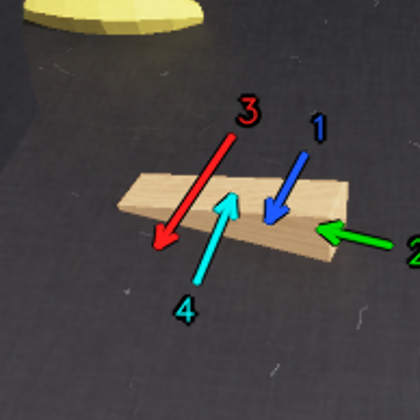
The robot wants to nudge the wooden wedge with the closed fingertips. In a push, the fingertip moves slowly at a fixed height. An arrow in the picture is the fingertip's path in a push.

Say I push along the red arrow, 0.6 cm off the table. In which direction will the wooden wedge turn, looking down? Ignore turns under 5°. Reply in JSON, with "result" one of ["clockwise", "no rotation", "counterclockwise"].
{"result": "counterclockwise"}
